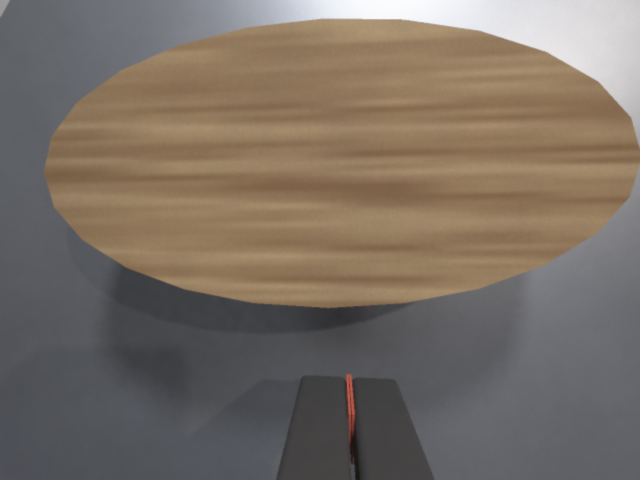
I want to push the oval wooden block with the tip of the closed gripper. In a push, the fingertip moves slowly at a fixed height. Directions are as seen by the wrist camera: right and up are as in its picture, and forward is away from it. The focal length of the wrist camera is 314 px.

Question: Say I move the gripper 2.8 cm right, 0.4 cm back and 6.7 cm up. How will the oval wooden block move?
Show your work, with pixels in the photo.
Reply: The push goes from (348, 394) to (444, 174).
In the photo, it goes mostly up.
The center of mass is at (328, 177). Projected to the push's height, it's at (327, 173).
The push's line passes right of the center of mass.
Pushing up, right of the center of mass, turns it counterclockwise.
Answer: It slides, and turns counterclockwise by about 30° (seen from above).

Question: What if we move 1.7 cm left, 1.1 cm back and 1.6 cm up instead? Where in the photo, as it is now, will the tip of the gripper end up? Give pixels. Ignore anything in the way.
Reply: (289, 357)

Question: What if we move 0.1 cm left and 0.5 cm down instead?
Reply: (346, 412)

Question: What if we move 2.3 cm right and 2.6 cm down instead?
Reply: (422, 479)

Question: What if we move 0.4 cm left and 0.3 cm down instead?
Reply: (333, 404)
